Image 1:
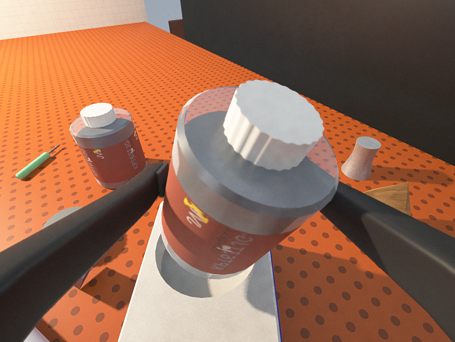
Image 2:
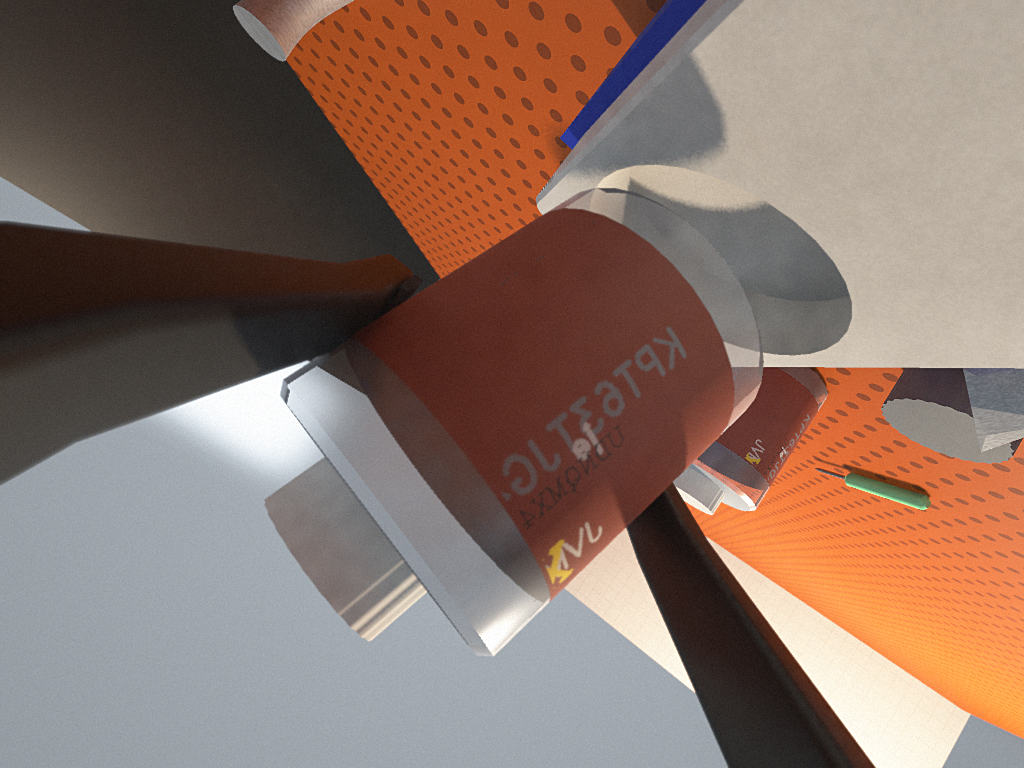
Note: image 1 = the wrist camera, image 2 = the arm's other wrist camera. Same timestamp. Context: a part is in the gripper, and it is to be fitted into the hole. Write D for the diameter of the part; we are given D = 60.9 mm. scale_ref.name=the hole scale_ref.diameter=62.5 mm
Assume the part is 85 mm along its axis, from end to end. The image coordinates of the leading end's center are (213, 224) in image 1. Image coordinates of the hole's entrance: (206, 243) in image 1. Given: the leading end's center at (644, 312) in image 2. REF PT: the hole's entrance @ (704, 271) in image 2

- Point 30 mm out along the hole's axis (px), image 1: (202, 213)
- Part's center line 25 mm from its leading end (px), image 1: (225, 203)
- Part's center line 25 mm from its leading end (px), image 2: (565, 374)
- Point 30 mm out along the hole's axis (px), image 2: (631, 377)
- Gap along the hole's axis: 15 mm
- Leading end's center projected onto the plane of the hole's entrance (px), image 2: (680, 260)
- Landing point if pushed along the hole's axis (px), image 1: (215, 239)
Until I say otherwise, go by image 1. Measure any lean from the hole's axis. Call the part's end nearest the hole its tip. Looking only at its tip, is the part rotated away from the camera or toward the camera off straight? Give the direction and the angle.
Away from the camera, 13°
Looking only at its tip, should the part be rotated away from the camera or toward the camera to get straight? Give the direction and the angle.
Toward the camera, 13°
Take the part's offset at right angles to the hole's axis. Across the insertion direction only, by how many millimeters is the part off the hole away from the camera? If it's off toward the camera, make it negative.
+2 mm
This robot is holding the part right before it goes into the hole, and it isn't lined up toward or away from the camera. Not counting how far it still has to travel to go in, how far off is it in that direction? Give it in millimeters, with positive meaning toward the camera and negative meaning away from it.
-2 mm
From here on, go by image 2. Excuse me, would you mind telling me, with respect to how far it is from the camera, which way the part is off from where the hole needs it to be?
Too far from the camera
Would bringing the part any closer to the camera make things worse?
No
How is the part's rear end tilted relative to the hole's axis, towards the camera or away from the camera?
Towards
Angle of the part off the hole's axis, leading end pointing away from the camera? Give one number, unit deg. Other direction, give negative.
+15
